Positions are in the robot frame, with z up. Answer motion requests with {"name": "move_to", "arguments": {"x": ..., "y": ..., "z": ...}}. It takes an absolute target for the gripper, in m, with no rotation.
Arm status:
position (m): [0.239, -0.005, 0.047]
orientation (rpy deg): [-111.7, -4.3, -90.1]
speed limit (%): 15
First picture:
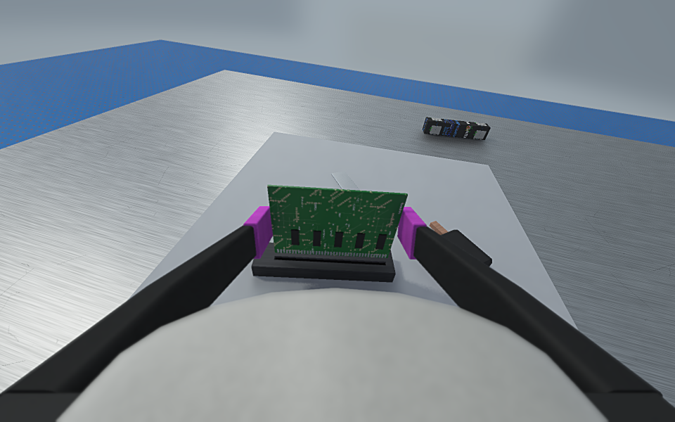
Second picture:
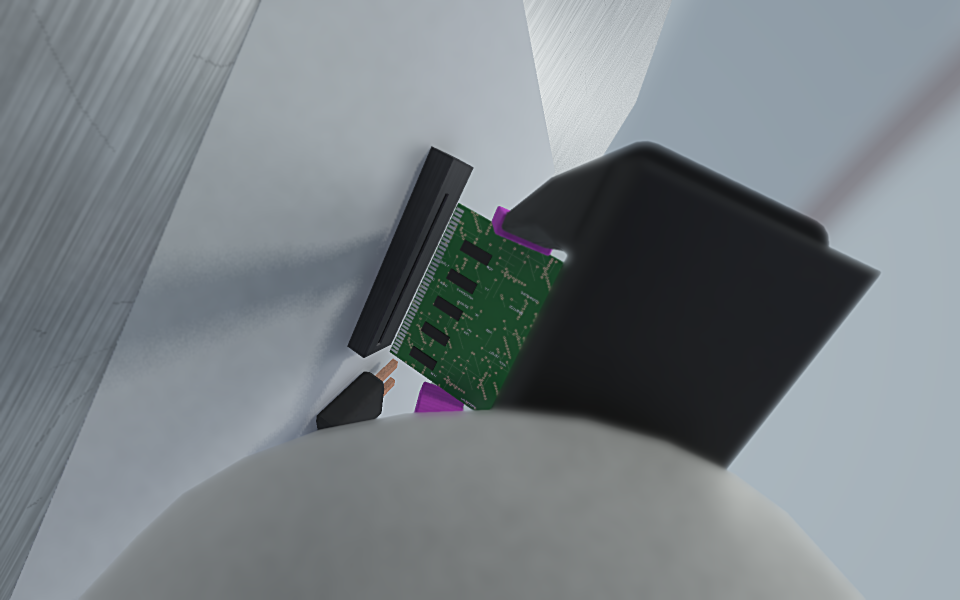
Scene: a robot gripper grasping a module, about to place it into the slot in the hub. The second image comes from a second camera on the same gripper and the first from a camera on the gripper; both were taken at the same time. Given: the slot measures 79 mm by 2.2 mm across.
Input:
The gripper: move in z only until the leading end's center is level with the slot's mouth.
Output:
{"name": "move_to", "arguments": {"x": 0.239, "y": -0.005, "z": 0.040}}
